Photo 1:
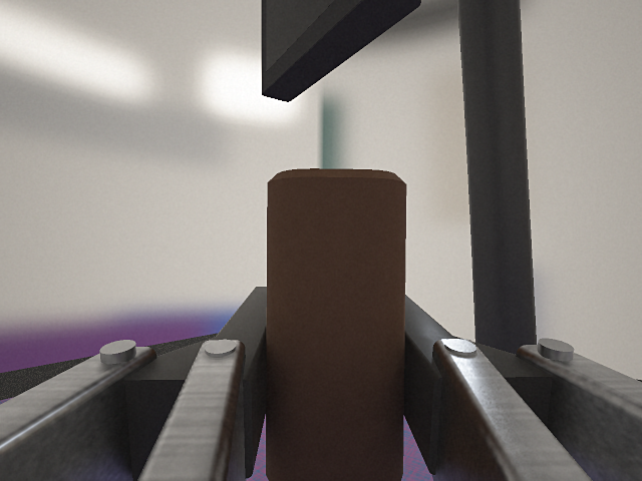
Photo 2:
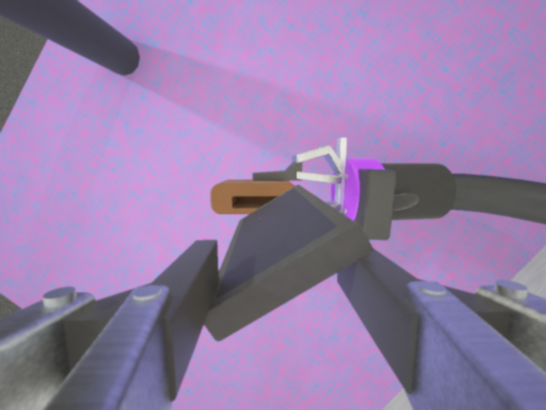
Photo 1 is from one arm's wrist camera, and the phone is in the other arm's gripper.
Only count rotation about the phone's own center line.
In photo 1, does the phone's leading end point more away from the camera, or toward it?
Toward

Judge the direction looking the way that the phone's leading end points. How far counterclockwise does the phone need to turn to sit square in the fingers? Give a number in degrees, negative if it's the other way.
-31

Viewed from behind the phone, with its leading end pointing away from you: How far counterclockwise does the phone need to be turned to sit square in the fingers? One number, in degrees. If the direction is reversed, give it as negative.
-31

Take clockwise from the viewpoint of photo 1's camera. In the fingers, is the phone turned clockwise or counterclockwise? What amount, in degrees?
31 degrees clockwise
